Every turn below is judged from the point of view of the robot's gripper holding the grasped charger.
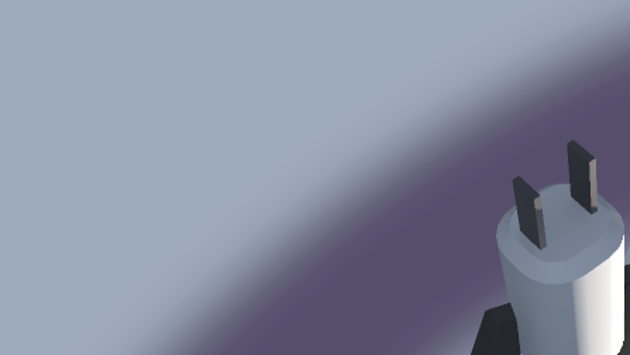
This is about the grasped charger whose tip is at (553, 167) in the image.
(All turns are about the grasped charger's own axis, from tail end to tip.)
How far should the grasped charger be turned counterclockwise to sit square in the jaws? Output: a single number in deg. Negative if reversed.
20.0
